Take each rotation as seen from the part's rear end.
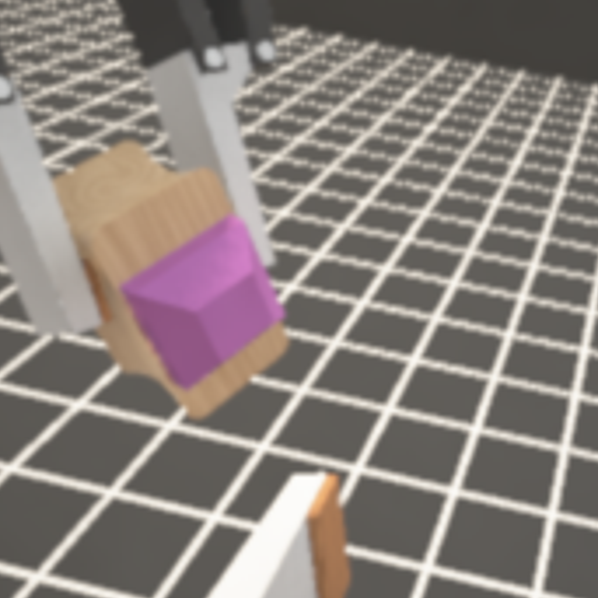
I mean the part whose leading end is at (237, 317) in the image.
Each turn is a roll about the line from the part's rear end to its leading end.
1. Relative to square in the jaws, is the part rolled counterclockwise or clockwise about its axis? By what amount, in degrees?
Clockwise, 17 degrees
